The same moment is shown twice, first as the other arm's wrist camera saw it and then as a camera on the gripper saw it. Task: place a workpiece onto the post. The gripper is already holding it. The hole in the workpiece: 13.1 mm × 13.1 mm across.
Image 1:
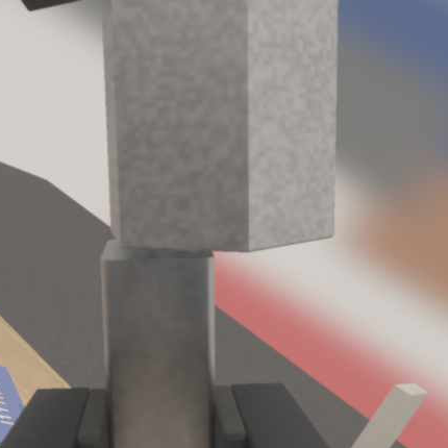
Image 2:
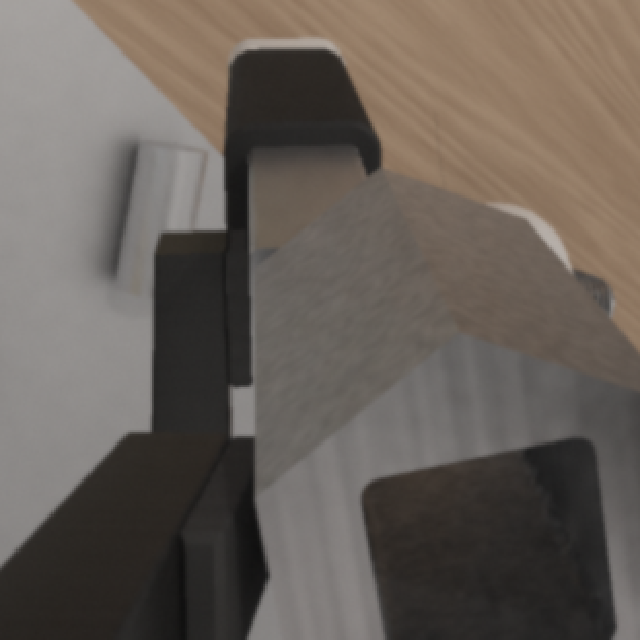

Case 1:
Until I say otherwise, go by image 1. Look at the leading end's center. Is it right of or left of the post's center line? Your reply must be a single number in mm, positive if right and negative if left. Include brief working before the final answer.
Leading end at [214, 235], post at [157, 247]
Gap along the axis ≈ 1.4 mm
Pushed straight on, it lands at [215, 246]
Its miss has a component of 57.7 px right
Scale that way ≈ 8.32 px/mm
Offset = 57.7 / 8.32 = 6.9 mm
So: +6.9
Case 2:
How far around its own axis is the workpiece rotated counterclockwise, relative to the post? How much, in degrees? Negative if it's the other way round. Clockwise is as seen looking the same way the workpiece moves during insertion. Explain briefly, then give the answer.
Across its leading end, its midline runs from [115, 240] to [309, 230]
Matched to the post, that would run from [115, 238] to [314, 232]
So it's rolled about 8° counterclockwise
So: +8
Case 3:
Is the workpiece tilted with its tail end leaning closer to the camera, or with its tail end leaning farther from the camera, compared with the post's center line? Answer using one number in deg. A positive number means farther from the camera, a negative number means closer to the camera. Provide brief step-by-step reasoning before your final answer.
Leading end at [214, 235]
20 mm back along its center line: [212, 62]
If it were straight, that would be at [214, 61]
The difference has a component of 0.8 px farther from the camera
At about 1.01 px/mm, that's 0.8 / 1.01 = 0.8 mm
Its tail end leans asin(0.8 / 20) = 2° that way, so its leading end points closer to the camera
So: +2
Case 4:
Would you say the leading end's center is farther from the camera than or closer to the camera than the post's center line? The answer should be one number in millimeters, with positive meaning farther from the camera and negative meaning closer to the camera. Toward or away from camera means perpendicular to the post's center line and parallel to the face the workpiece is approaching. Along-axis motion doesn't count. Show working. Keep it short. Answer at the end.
Image 1: leading end at [214, 235], post at [157, 247]
Image 2: leading end at [404, 316], post at [324, 314]
Let g be the gap along the axis, d the offset away from image 1's camera, and s the offset to the right in image 1
s ≈ 6.9 mm
In image 1 it looks 1.3 mm out along the axis: 0.98 g + 0.19 d - 0.01 s = 1.3
In image 2 it looks 1.5 mm out along the axis: 0.37 g - 0.91 d + 0.18 s = 1.5
Solving: g = 1.3 mm, d = 0.3 mm
So: +0.3
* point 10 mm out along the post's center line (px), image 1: [155, 164]
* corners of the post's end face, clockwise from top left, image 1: [108, 239], [205, 237], [215, 257], [99, 260]
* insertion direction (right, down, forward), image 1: [0.02, 0.98, 0.19]
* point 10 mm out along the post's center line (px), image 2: [331, 359]
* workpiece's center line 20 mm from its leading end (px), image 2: [436, 407]
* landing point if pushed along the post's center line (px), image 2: [402, 310]
